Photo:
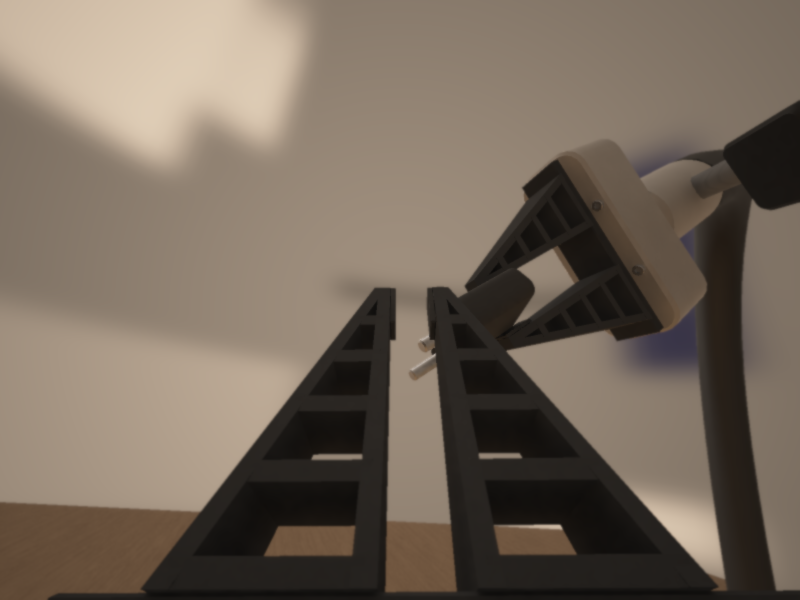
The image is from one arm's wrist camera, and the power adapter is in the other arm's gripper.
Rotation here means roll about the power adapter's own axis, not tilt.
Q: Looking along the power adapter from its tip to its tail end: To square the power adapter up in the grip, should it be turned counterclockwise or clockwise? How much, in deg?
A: 25° clockwise
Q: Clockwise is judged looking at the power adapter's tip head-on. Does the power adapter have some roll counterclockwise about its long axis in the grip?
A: yes
